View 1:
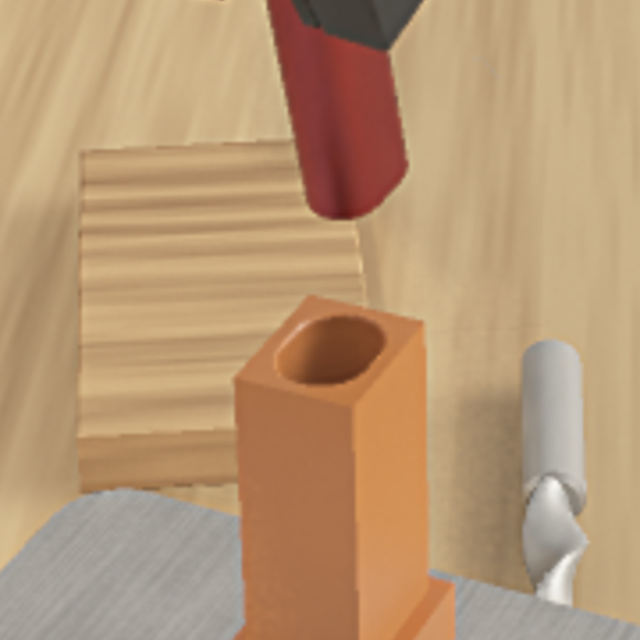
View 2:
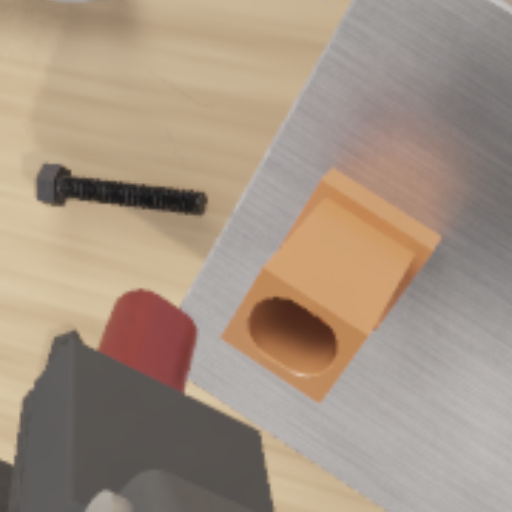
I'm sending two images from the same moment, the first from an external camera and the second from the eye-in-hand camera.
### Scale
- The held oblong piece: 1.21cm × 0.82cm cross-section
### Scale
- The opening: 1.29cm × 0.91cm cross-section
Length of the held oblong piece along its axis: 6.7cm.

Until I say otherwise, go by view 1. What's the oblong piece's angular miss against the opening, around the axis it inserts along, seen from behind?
11 degrees clockwise
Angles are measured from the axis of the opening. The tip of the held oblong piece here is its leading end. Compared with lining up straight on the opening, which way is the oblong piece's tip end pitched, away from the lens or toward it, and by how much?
Away from the lens, 13°
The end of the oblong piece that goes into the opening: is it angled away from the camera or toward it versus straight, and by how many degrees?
Away from the camera, 13°
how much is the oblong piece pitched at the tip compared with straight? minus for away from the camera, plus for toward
-13°
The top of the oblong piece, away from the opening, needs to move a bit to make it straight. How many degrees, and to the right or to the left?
7° to the right
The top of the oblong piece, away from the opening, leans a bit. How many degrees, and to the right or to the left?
7° to the left
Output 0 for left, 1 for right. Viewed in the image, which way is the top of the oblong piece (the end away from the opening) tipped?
0
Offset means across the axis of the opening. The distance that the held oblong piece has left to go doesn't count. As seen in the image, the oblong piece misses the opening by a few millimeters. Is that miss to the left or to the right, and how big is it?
To the right, 3 mm
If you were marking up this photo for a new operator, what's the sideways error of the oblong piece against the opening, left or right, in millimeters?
Right, 3 mm
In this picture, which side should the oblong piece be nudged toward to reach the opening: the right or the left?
It should be nudged toward the left.
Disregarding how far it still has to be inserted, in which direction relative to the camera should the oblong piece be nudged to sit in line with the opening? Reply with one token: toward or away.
toward
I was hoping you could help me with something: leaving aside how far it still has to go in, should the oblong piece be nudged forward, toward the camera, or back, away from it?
forward
